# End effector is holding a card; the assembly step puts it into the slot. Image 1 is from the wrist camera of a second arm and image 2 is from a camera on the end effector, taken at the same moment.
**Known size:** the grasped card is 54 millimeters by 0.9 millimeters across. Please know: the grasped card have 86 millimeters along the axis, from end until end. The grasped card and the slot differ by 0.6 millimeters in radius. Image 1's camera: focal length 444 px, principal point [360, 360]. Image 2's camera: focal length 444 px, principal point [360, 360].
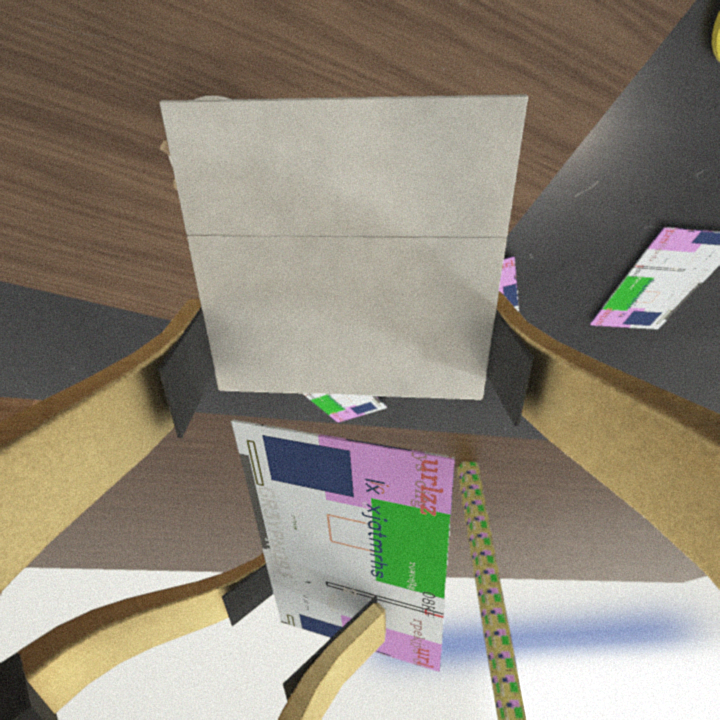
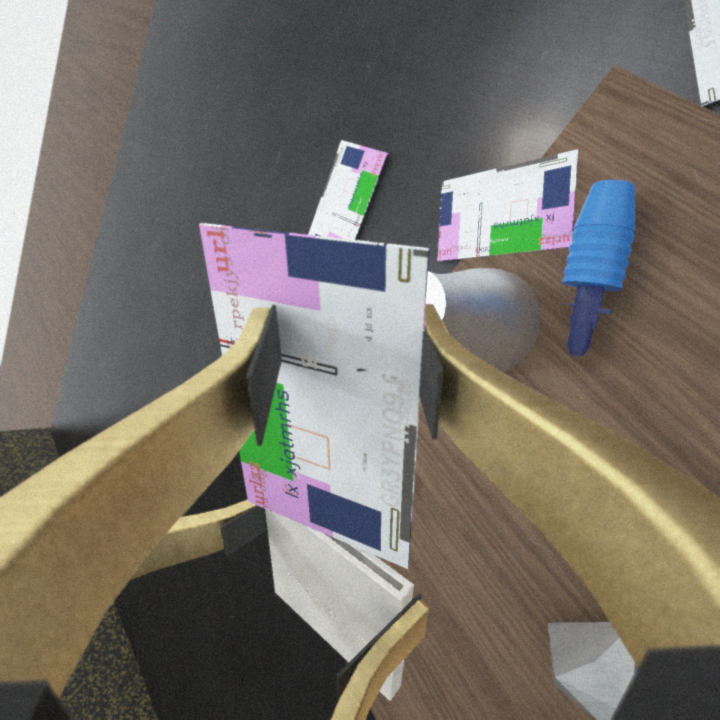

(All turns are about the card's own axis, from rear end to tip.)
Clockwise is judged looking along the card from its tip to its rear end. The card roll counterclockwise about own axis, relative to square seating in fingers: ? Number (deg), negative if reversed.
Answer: 29

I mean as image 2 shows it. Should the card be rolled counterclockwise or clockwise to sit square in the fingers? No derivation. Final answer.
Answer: counterclockwise

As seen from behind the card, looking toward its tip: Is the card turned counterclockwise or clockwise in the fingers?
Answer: clockwise
